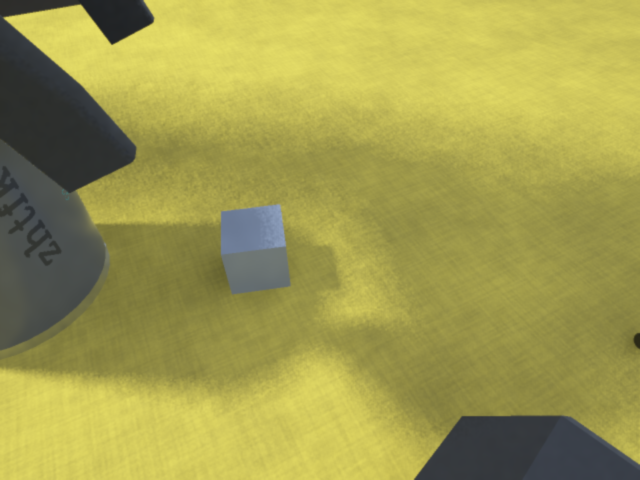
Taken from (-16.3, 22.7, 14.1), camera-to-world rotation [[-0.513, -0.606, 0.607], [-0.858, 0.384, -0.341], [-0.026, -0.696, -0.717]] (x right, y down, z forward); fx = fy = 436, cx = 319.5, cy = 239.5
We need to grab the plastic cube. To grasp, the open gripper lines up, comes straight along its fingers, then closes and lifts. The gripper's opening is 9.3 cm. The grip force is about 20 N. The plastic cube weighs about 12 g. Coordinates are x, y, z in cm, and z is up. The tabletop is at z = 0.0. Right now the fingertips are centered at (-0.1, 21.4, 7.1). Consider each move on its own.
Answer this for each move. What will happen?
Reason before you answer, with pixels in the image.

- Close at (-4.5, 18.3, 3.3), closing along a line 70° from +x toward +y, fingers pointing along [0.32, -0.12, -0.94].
Open fingertips: (139, 224) and (385, 189)
Their height above the table: 3.3 cm
Way in: clear.
Between the pads: nothing. They close 0.6 cm short of it.
Answer: The fingers miss it, and close on air.

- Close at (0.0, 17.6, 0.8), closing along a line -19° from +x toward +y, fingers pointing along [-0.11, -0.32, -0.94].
Open fingertips: (238, 136) and (256, 256)
Their height above the table: 0.8 cm
Way in: a finger hits the plastic cube at (221, 251).
Answer: A finger hits the plastic cube on the way in.
